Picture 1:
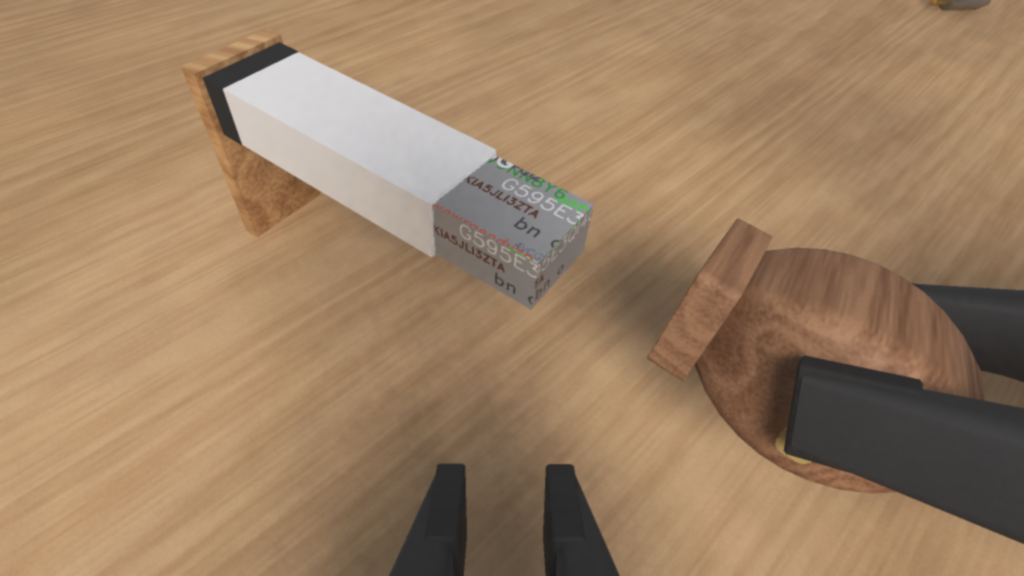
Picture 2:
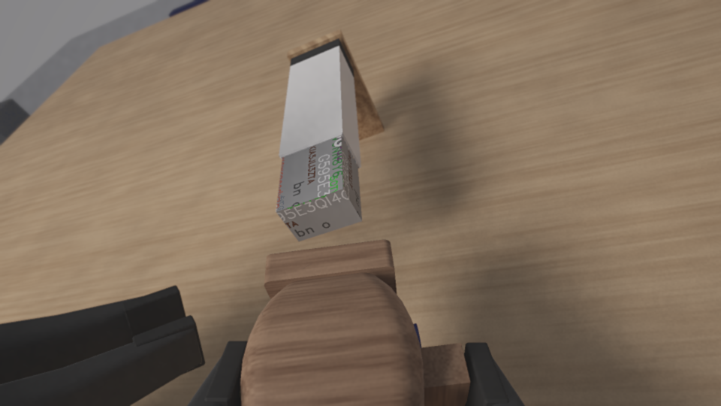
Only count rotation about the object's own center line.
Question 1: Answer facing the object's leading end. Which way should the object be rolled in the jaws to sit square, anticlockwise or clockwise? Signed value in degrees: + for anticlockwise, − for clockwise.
7
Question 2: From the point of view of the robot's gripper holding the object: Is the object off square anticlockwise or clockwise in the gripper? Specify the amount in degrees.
anticlockwise, 7°
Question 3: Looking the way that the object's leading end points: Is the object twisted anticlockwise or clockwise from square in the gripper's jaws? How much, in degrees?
anticlockwise, 7°
